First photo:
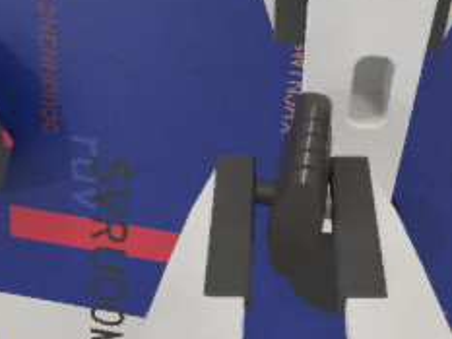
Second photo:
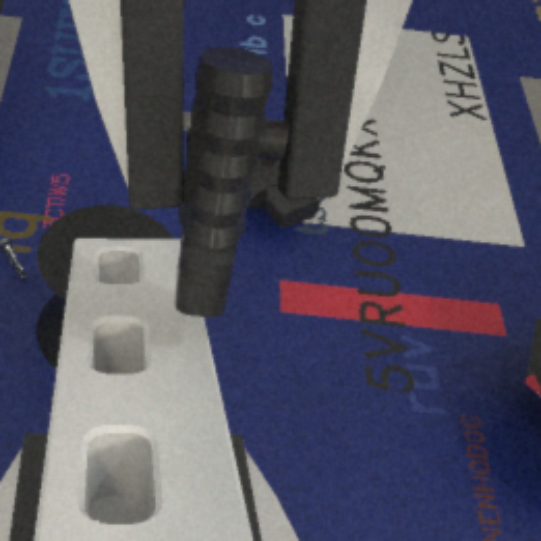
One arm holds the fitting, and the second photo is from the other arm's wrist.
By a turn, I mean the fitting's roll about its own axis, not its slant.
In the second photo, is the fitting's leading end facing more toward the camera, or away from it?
away
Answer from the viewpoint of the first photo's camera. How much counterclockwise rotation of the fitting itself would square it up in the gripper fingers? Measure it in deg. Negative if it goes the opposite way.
+7
